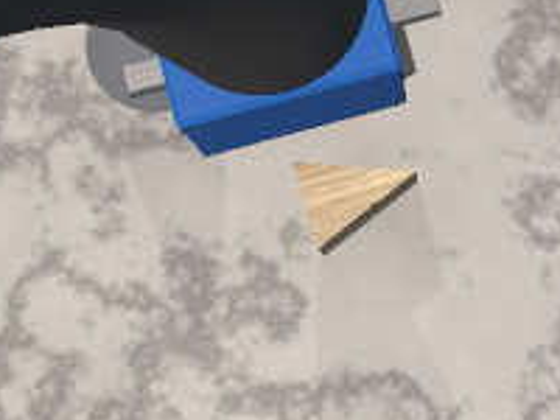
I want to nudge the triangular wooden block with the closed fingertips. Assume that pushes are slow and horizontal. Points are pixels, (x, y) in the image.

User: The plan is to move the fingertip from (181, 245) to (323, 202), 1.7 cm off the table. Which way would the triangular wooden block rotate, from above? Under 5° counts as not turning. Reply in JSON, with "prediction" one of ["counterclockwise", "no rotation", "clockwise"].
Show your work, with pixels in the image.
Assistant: In the image, it goes mostly right.
The center of mass is at (344, 199).
The push's line passes through the center of mass.
Pushing right, through the center of mass, slides it with almost no turn.
Answer: {"prediction": "no rotation"}
